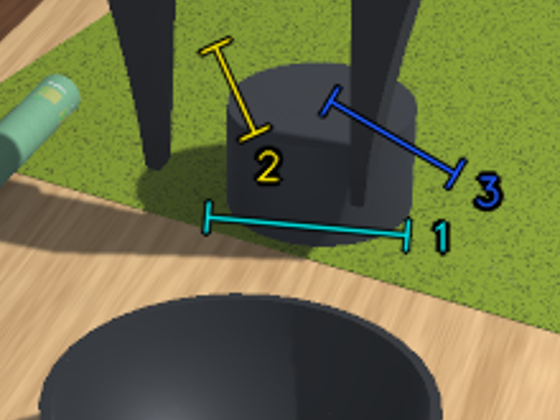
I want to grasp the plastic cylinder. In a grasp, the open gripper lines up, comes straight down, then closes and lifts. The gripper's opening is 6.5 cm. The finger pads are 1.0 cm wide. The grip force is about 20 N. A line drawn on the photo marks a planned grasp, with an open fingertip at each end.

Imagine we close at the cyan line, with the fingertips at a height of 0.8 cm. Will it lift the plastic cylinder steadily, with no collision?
No
